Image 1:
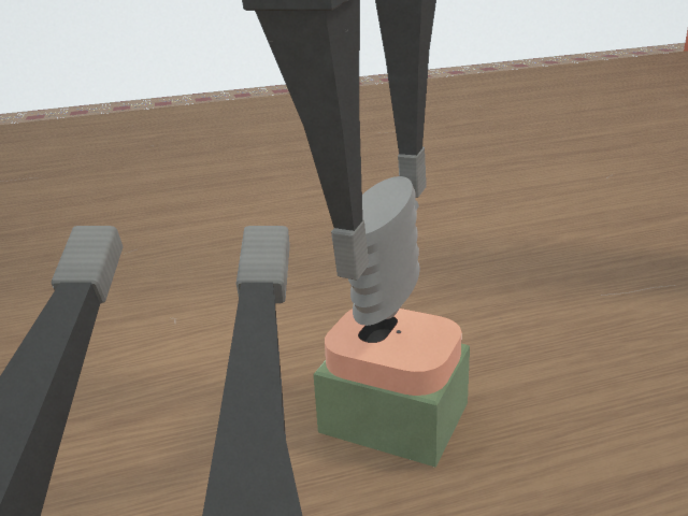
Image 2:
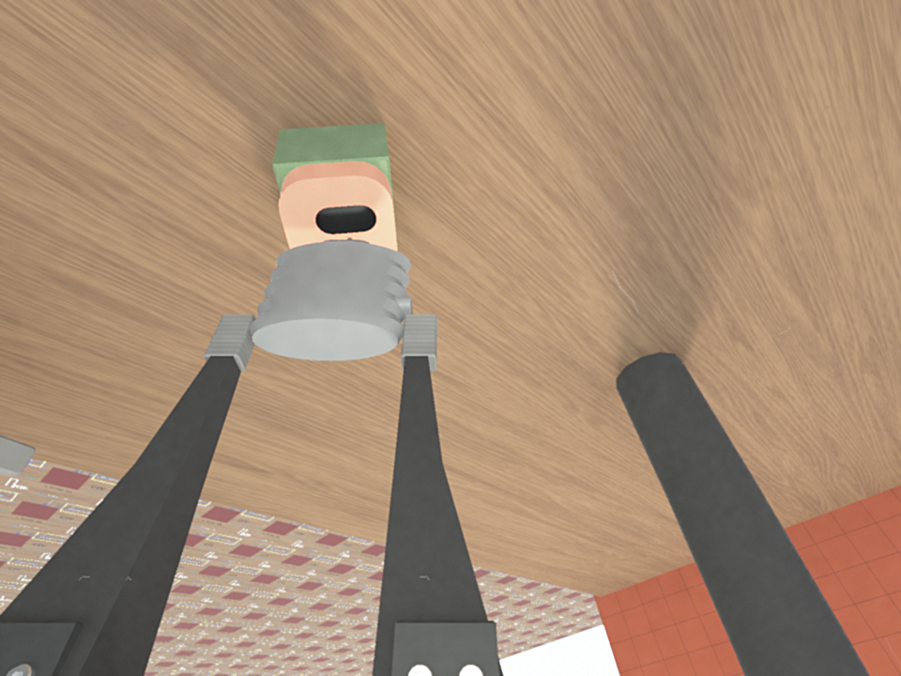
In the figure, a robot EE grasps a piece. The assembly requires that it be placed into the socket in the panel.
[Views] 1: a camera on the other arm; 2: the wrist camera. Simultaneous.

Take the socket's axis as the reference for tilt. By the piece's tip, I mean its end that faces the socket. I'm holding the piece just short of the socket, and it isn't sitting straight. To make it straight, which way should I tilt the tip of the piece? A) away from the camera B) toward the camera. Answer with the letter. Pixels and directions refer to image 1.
B
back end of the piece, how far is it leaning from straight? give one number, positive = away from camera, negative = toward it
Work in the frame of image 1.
-7.6°
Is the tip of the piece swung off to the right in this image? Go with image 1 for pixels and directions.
Yes.
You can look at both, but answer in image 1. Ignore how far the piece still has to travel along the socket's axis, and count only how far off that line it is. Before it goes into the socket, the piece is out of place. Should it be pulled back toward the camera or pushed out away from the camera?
Pushed out
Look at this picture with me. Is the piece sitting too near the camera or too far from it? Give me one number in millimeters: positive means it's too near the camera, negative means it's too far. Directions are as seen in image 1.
+2.5 mm
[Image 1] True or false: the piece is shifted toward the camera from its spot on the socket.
True
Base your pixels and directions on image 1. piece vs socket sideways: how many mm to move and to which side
4.2 mm, left
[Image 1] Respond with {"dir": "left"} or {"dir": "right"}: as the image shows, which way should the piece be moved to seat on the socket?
{"dir": "left"}
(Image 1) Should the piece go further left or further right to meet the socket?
left
